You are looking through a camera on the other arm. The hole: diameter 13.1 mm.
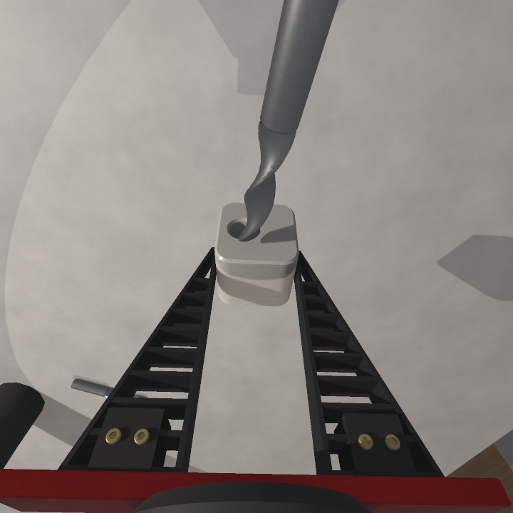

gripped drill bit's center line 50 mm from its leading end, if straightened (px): (253, 131)
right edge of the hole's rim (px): (255, 228)
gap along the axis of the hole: 4 mm
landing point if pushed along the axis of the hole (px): (249, 241)
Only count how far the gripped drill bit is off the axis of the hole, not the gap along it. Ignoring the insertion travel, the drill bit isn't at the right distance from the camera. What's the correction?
Move it farther from the camera.
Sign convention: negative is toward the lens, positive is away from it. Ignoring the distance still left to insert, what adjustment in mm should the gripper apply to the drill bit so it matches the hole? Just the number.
9
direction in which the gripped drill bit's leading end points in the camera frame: [-0.18, 0.57, 0.80]
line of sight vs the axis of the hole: 47 degrees
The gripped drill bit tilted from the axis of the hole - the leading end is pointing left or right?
left
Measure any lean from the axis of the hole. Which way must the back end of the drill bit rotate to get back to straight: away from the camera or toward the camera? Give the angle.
Away from the camera, 7°
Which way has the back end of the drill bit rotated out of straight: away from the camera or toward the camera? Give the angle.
Toward the camera, 7°
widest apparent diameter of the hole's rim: 26 px
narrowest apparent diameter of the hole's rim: 18 px
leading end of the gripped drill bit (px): (249, 234)
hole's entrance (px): (242, 228)
